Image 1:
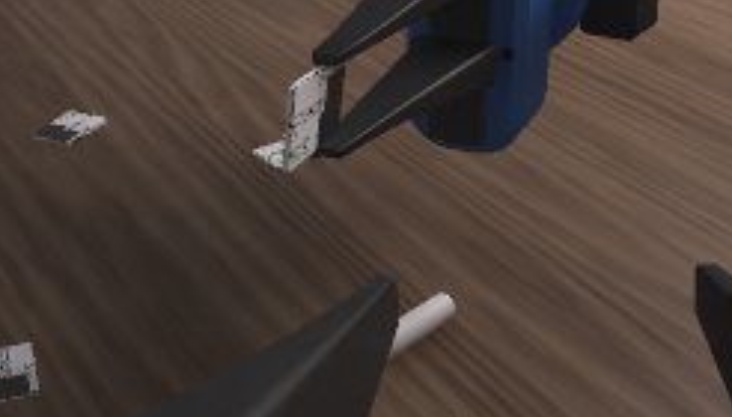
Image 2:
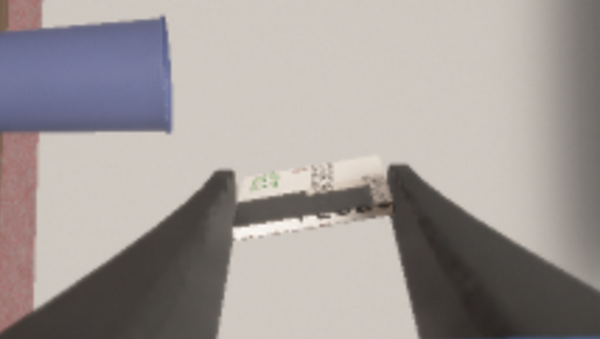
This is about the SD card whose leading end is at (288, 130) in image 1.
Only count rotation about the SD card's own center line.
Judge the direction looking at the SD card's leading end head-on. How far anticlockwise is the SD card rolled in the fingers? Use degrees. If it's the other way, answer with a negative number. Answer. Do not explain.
-8

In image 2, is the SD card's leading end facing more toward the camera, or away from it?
away
